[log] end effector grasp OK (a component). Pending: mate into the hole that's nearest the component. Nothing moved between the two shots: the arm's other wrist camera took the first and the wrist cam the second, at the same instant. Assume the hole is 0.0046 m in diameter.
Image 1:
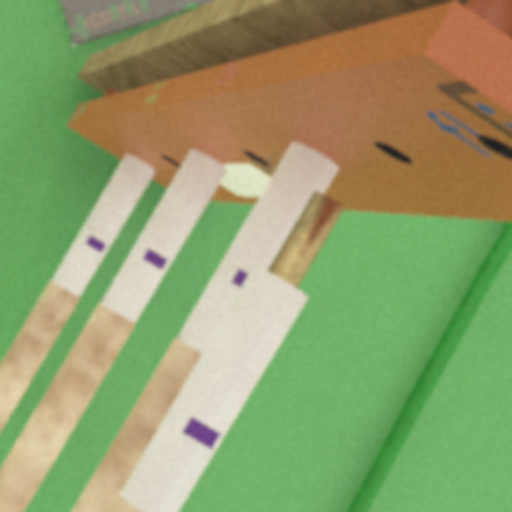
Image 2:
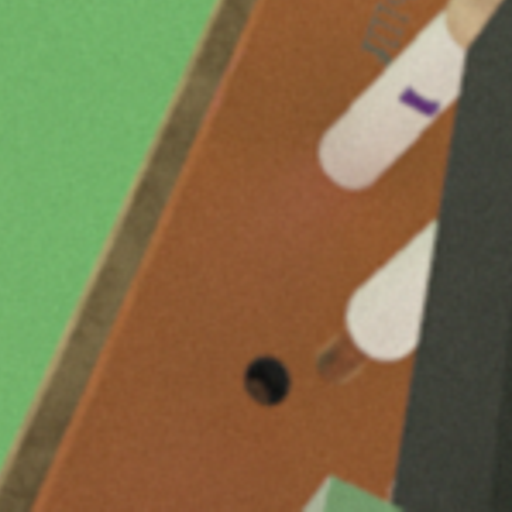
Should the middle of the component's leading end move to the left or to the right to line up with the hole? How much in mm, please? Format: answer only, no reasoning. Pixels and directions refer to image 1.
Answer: Right, 3 mm

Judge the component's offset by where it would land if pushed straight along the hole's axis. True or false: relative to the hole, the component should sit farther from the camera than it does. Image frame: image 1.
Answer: True

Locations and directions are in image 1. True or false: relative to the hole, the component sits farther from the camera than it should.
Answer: False
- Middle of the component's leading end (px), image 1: [329, 200]
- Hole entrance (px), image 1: [393, 152]
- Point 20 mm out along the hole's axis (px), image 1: [304, 301]
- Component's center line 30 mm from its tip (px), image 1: [195, 424]
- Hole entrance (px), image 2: [267, 380]
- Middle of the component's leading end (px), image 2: [335, 364]
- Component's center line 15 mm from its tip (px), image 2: [401, 304]
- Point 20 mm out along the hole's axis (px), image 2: [351, 302]
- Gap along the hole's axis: 9 mm
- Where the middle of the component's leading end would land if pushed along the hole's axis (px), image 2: [299, 396]
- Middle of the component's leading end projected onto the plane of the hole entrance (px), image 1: [367, 136]
